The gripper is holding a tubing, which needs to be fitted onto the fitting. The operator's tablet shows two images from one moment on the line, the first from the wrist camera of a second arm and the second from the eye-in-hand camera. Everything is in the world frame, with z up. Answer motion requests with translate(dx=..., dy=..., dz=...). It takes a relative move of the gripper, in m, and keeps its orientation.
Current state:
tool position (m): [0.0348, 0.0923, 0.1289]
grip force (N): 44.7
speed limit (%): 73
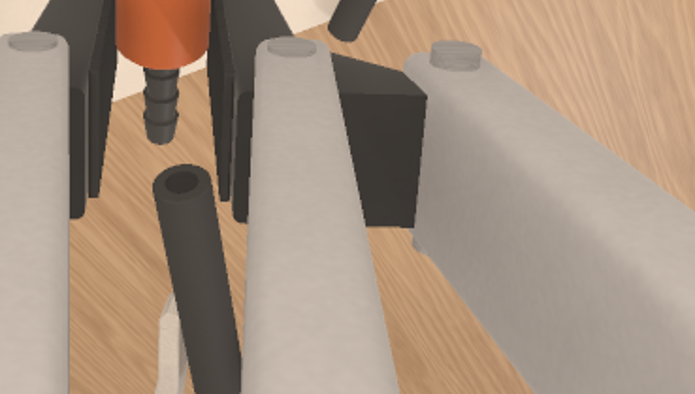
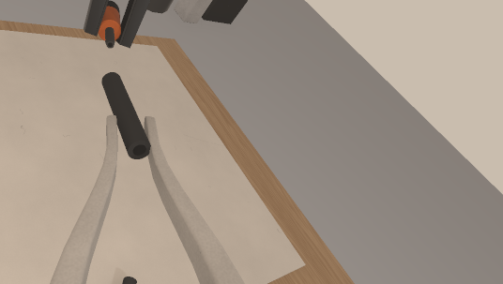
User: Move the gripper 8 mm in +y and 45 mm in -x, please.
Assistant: translate(dx=-0.0450, dy=0.0080, dz=0.0000)
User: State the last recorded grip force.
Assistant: 44.7 N
